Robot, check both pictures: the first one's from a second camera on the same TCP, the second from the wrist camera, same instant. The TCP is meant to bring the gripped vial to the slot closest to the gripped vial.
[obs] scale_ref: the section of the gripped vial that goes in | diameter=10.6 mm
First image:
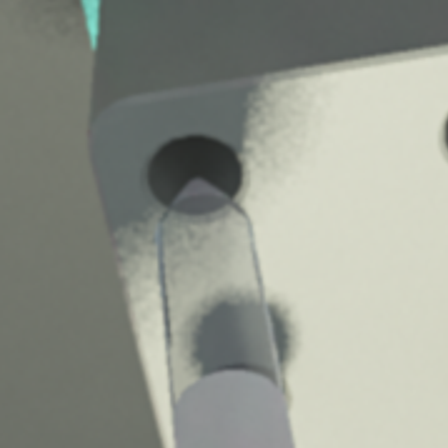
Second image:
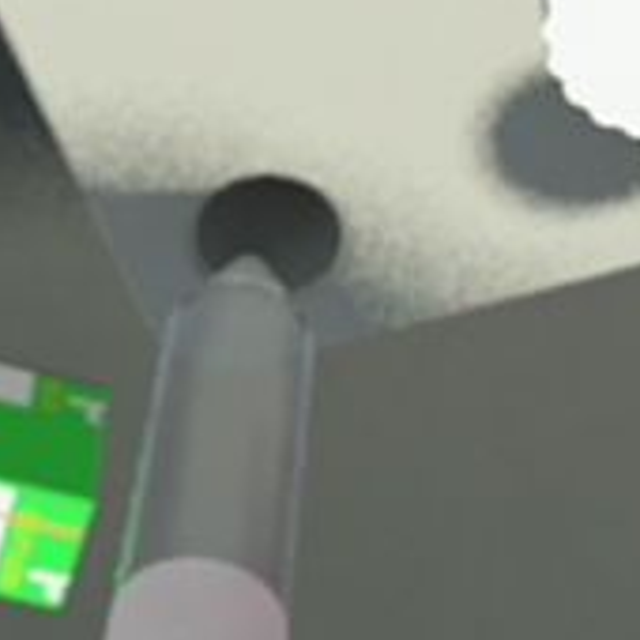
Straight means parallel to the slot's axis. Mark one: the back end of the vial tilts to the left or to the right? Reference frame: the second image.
left
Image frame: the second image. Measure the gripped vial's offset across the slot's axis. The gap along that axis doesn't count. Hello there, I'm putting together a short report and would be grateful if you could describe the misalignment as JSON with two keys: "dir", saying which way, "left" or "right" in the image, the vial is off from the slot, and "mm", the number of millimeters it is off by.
{"dir": "left", "mm": 1}
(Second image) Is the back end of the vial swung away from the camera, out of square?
No
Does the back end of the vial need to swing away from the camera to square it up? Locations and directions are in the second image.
Yes
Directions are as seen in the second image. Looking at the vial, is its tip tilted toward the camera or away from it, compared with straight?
away
